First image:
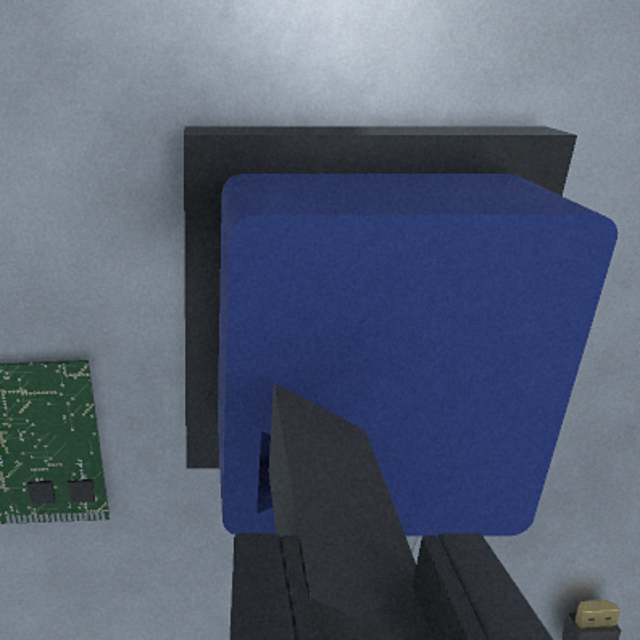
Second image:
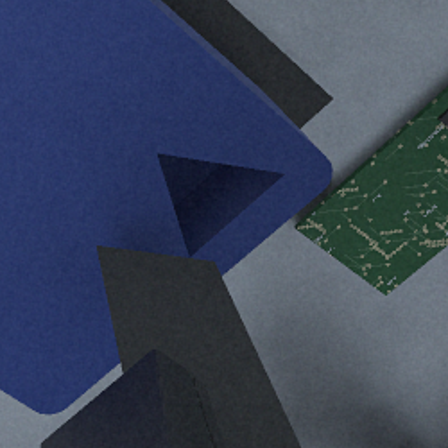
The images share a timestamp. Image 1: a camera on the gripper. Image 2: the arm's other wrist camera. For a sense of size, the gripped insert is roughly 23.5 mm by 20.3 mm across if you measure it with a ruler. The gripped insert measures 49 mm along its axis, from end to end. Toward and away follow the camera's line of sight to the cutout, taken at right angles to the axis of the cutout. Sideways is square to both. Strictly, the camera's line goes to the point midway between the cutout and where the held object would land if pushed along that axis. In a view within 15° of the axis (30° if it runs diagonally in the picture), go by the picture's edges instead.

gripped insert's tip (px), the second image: (146, 281)
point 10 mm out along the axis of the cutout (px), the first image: (296, 506)
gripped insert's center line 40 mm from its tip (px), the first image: (340, 600)
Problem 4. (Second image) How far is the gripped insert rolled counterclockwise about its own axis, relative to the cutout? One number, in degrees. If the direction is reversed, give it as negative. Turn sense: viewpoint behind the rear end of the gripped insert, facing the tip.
0
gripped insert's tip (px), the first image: (302, 429)
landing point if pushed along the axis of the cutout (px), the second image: (139, 257)
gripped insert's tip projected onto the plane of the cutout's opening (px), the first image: (296, 407)
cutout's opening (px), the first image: (289, 473)
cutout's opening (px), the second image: (210, 196)
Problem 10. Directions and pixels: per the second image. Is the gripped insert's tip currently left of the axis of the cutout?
yes
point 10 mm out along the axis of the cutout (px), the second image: (225, 225)
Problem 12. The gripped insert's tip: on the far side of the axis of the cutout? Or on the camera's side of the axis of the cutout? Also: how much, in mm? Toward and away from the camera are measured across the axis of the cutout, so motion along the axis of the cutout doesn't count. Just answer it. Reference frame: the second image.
far side, 8.3 mm
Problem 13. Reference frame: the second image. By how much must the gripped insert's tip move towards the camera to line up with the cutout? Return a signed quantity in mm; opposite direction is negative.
8.3
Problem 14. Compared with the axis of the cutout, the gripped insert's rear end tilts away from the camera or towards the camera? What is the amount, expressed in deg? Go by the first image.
towards, 1°
